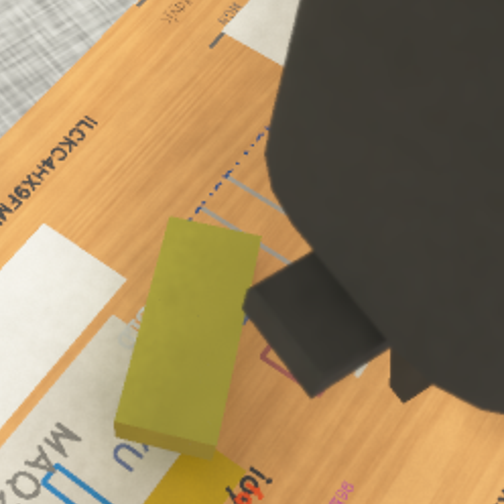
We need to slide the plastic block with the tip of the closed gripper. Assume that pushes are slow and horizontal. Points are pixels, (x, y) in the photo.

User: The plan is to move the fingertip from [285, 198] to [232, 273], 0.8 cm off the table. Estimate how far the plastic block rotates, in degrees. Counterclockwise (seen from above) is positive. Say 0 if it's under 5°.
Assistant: 0
